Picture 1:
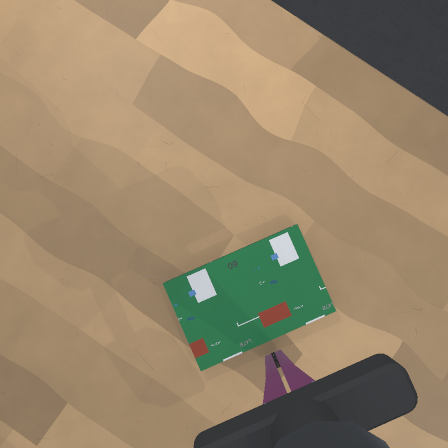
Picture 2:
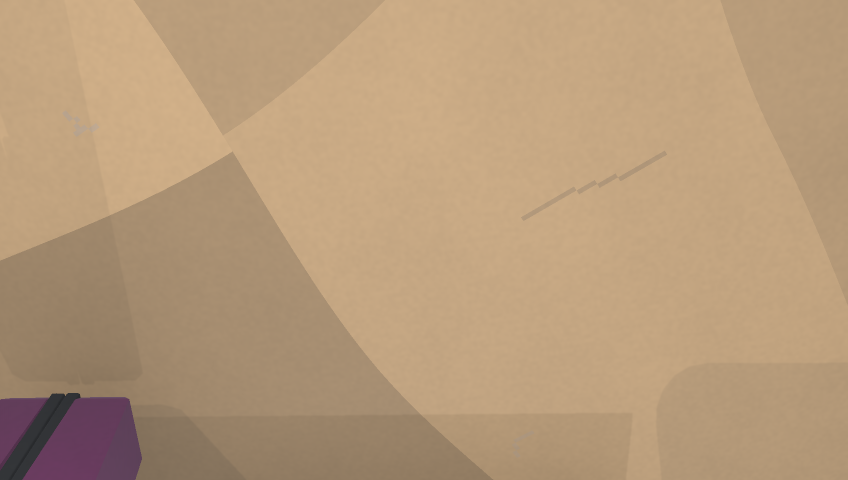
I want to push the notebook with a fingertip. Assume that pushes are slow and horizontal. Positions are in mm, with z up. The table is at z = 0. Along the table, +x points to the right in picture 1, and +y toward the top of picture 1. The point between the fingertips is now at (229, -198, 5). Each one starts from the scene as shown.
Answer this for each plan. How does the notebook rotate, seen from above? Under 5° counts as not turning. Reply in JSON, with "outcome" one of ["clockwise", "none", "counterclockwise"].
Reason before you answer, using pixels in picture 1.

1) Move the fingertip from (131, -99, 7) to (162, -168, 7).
Center of mass: (249, 296)
Path: (169, 251) to (202, 325)
Looking along the push, its line passes 51 mm right of the center of mass.
Pushing on the right turns it counterclockwise.
Answer: {"outcome": "counterclockwise"}

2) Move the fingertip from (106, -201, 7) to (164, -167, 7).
Center of mass: (249, 296)
Path: (142, 361) to (204, 324)
Looking along the push, its line passes 1 mm right of the center of mass.
That leaves almost no lever to turn it.
Answer: {"outcome": "none"}

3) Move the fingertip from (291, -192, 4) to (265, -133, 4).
Center of mass: (249, 296)
Path: (339, 349) to (311, 286)
Looking along the push, its line passes 58 mm right of the center of mass.
Pushing on the right turns it counterclockwise.
Answer: {"outcome": "counterclockwise"}

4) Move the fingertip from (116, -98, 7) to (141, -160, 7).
Center of mass: (249, 296)
Path: (153, 249) to (180, 316)
Looking along the push, its line passes 67 mm right of the center of mass.
Pushing on the right turns it counterclockwise.
Answer: {"outcome": "counterclockwise"}

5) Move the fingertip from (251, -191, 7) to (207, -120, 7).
Center of mass: (249, 296)
Path: (297, 350) to (250, 273)
Looking along the push, its line passes 13 mm right of the center of mass.
Pushing on the right turns it counterclockwise.
Answer: {"outcome": "counterclockwise"}
